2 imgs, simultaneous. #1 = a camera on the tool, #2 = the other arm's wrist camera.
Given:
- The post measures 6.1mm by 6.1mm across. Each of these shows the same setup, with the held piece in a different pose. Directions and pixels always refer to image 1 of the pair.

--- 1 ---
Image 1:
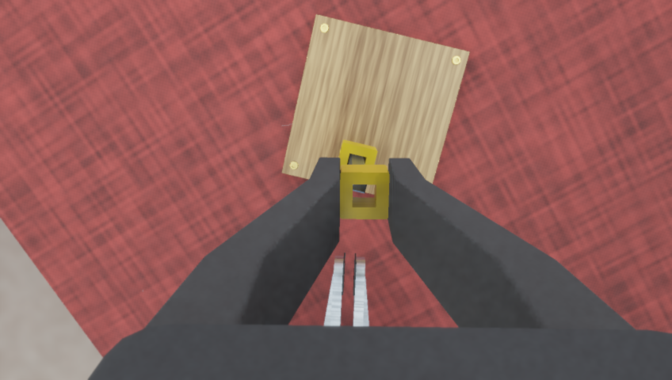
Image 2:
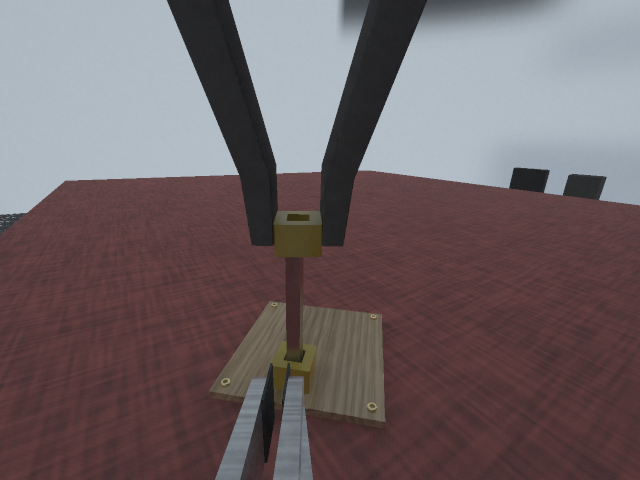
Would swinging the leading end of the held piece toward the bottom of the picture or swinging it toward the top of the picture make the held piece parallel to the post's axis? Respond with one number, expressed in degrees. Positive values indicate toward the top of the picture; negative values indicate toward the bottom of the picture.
-3
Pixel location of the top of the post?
[359, 184]

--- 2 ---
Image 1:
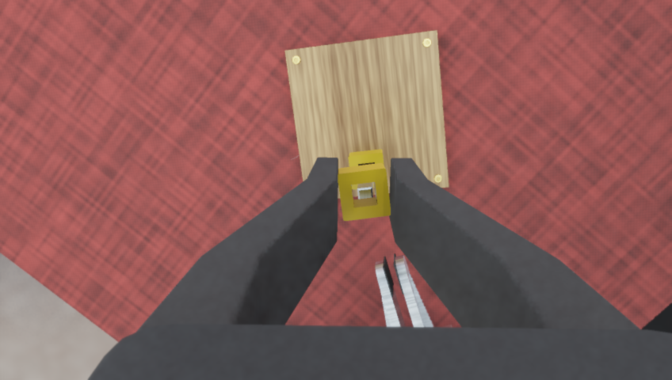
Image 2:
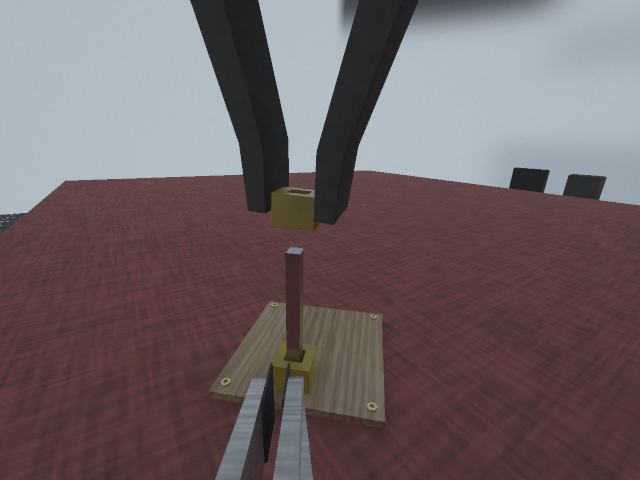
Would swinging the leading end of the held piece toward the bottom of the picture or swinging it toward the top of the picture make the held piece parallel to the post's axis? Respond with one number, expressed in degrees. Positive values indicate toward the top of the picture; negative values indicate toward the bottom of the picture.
+1
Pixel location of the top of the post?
[365, 195]

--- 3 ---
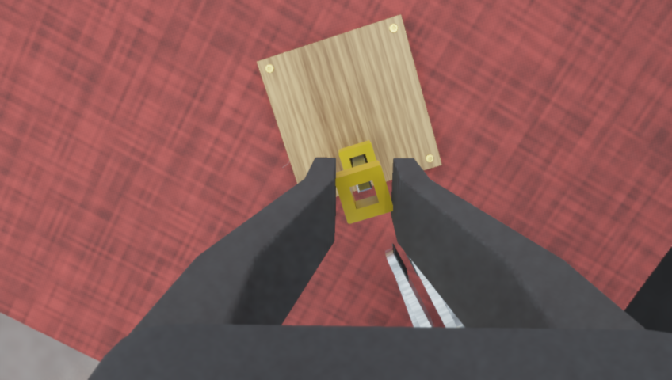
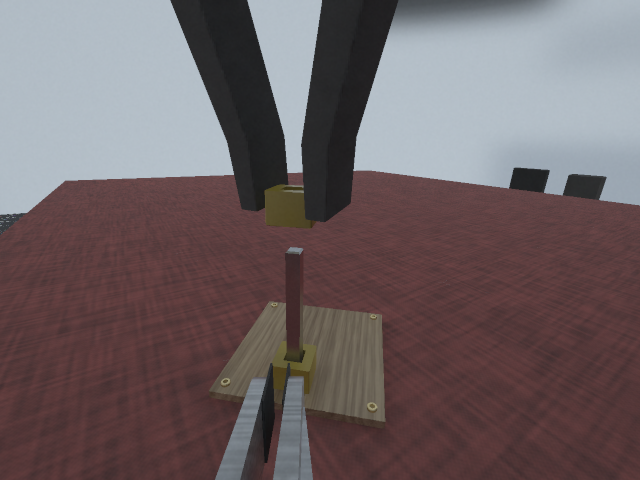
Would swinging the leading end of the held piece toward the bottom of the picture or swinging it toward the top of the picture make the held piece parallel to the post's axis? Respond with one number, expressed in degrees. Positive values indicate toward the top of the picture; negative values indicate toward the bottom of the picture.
0
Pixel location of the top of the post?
[363, 183]
